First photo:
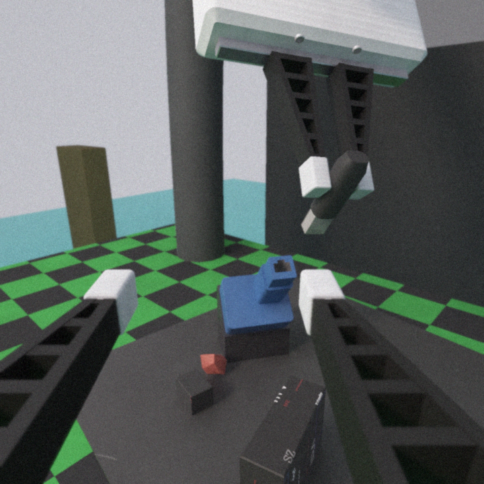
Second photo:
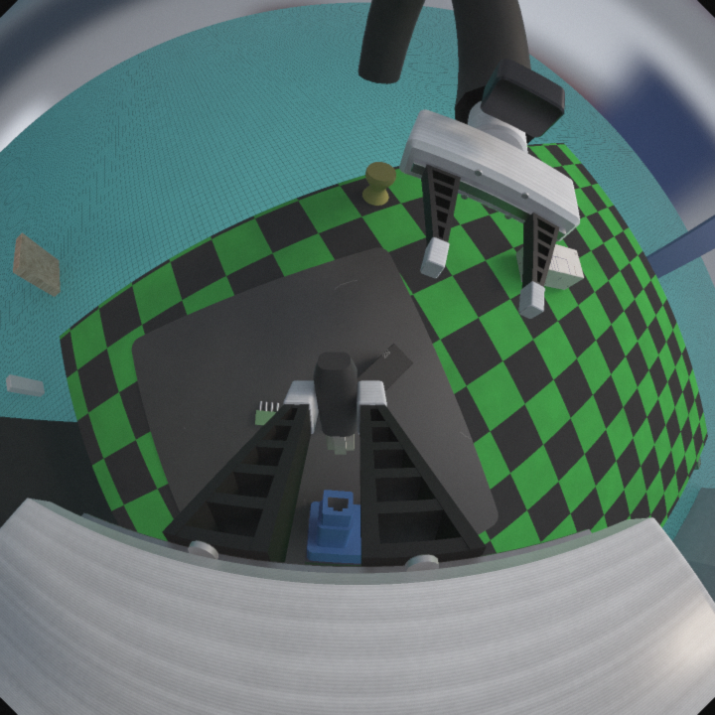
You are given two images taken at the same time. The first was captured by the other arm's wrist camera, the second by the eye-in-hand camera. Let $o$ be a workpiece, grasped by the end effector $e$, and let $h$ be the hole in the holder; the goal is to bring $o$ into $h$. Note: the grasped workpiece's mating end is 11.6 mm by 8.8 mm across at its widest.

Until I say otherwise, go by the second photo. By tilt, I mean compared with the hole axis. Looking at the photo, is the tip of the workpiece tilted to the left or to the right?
To the right.
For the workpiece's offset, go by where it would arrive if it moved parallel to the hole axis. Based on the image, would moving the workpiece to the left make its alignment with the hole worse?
Yes
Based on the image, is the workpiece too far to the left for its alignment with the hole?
Yes
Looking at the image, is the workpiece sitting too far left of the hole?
Yes
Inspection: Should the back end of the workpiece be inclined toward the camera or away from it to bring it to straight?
The back end should be inclined 11.0° away from the camera.
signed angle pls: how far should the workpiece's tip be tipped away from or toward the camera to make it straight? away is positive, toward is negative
-11.0°
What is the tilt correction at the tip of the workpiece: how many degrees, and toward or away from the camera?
11.0° toward the camera
